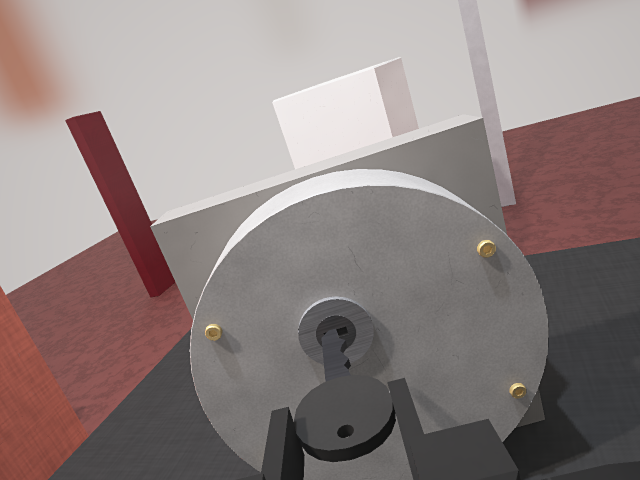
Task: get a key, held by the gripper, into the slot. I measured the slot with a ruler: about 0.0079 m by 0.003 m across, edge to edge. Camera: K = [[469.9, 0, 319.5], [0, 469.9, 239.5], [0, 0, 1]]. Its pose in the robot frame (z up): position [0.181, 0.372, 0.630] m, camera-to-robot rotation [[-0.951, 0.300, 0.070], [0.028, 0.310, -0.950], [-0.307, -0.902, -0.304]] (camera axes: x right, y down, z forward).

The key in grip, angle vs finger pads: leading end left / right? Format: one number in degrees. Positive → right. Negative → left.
-1
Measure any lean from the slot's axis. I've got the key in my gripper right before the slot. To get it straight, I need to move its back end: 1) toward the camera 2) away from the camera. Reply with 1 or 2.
1
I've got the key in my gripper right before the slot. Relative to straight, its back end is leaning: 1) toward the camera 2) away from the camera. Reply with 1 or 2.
2
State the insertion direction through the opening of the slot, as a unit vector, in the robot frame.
[0.00, -1.00, 0.00]
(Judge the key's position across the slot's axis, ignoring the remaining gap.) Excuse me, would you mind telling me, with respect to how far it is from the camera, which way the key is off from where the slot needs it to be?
Too near the camera
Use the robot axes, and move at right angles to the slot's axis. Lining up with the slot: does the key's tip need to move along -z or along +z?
-z
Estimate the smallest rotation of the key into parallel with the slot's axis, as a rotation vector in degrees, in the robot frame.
[3, 0, 0]
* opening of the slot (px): (336, 333)
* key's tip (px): (333, 332)
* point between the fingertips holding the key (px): (345, 419)
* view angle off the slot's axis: 30°
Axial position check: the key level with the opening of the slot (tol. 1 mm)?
no
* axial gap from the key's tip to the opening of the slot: 5.5 mm
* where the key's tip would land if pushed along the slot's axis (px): (332, 324)
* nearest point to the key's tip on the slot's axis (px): (337, 342)
